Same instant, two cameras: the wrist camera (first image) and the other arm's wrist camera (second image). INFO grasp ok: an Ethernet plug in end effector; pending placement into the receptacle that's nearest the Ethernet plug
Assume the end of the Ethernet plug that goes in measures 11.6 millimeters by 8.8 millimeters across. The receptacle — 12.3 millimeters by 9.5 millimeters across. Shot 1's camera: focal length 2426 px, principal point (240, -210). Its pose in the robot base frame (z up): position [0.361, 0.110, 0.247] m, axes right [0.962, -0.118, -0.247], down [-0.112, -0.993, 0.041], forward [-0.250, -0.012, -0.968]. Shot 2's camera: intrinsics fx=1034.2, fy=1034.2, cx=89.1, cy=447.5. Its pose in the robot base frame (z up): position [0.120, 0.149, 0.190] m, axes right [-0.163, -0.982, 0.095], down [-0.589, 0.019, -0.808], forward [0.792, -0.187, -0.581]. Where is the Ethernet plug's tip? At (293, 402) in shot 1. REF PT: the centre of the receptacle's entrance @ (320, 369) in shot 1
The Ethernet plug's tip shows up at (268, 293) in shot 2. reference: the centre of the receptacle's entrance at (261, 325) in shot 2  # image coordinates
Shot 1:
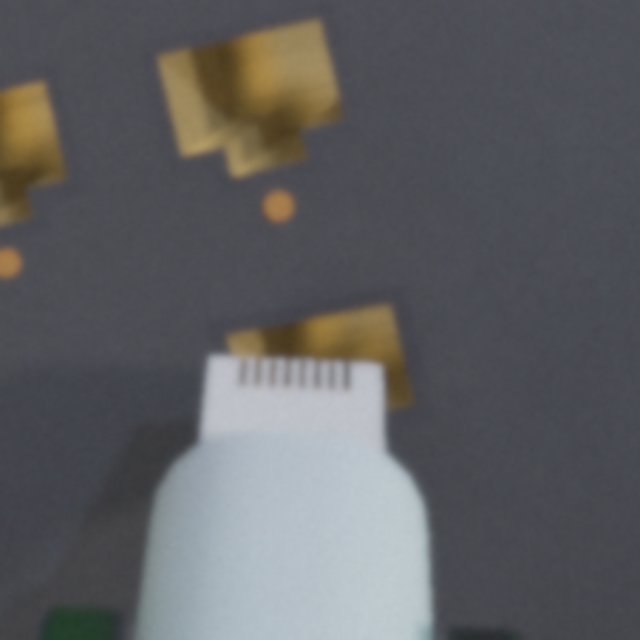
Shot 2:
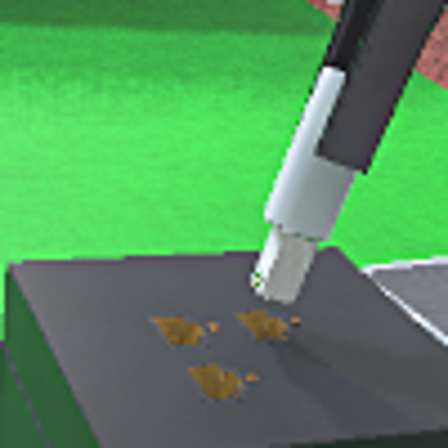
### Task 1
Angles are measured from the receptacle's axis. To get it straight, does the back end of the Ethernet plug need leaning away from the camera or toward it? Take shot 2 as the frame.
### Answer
Toward the camera
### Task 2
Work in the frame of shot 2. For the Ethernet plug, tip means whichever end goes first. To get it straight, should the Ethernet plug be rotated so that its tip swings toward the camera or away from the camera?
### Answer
Away from the camera
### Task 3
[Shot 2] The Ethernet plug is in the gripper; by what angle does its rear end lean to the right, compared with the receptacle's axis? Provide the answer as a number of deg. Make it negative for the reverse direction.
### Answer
10
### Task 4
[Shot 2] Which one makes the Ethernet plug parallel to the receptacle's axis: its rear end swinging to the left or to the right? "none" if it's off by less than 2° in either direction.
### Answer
Left
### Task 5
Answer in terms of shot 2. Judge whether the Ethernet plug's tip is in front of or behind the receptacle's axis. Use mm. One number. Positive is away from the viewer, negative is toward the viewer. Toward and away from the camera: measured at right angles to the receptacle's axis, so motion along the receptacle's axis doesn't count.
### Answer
0
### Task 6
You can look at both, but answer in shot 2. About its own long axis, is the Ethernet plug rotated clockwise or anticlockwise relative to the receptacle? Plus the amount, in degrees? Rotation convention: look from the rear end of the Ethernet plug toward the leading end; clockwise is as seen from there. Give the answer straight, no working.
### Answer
18° clockwise
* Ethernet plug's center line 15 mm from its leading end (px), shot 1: (288, 527)
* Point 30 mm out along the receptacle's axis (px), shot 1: (211, 506)
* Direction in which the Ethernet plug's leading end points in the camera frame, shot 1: [0.04, -0.28, 0.96]
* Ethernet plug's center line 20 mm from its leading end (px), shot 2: (303, 208)
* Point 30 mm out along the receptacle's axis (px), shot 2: (288, 201)
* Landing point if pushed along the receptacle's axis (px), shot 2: (261, 325)
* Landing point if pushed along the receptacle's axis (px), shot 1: (319, 369)
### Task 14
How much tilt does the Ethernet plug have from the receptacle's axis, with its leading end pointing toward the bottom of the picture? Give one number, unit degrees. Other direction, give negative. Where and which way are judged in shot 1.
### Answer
-14
